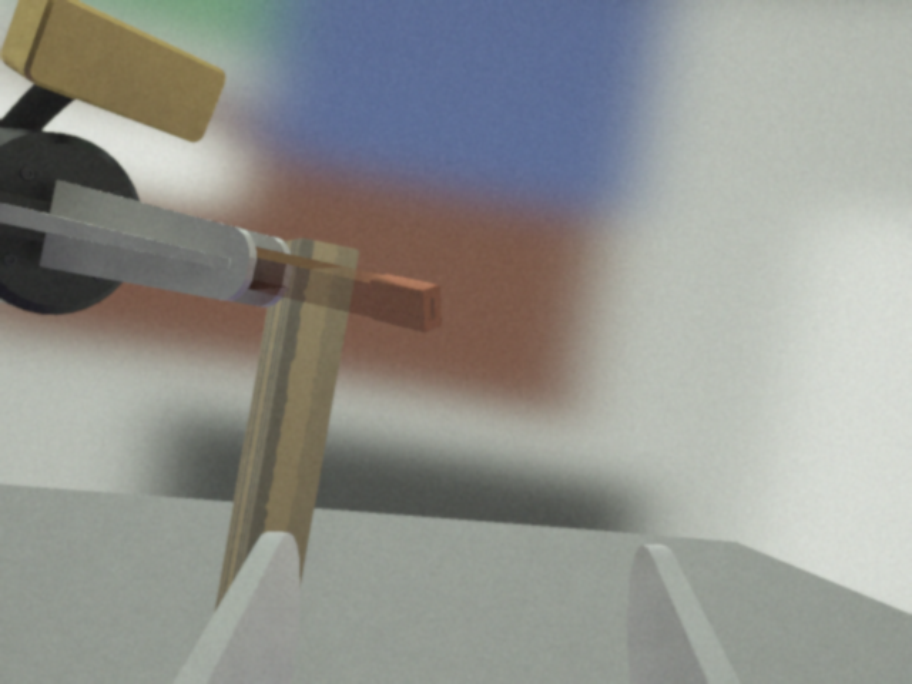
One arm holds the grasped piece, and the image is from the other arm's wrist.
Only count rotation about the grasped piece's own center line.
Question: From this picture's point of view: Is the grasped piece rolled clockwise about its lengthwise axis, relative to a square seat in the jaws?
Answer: no
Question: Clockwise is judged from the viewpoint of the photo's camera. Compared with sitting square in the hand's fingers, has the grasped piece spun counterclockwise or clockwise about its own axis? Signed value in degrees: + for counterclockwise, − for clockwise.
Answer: 22.2
